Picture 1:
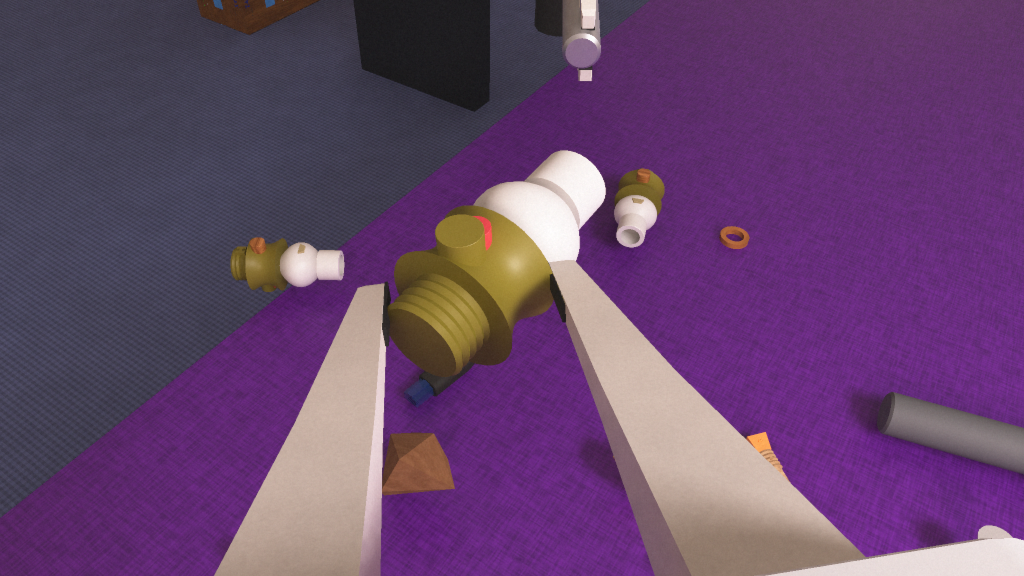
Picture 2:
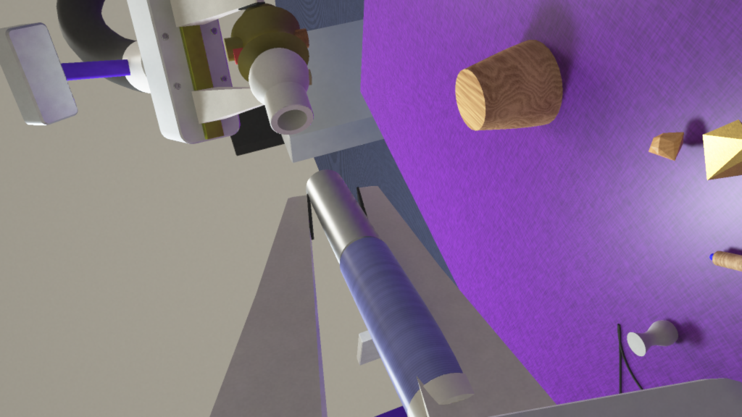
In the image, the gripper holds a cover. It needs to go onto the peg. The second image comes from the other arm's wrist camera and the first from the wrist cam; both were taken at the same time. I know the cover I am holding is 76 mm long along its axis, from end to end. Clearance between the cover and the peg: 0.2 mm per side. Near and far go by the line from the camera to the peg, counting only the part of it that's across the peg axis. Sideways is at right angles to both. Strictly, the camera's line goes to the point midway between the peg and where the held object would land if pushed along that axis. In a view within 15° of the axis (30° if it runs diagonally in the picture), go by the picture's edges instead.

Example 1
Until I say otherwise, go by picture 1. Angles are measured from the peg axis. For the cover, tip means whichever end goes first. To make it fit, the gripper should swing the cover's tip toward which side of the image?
Left
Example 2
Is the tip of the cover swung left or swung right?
It's swung right.
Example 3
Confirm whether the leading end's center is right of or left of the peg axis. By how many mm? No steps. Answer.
Left, 3.1 mm
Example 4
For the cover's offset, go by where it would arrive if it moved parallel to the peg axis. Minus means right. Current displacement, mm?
3.1 mm
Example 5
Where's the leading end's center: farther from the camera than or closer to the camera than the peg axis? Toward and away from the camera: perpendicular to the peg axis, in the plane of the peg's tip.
Farther
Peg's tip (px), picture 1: (581, 53)
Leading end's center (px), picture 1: (574, 181)
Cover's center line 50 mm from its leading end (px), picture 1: (480, 280)
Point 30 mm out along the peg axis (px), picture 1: (582, 97)
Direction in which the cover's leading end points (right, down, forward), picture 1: [0.56, -0.62, 0.56]
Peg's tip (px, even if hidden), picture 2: (324, 186)
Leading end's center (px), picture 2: (292, 120)
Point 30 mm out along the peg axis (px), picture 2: (308, 158)
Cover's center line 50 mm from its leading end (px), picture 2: (271, 51)
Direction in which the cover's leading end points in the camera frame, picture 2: [0.30, 0.82, -0.49]
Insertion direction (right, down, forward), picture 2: [0.29, 0.43, -0.85]
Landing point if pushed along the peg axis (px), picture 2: (325, 178)
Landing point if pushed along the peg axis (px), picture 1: (573, 55)
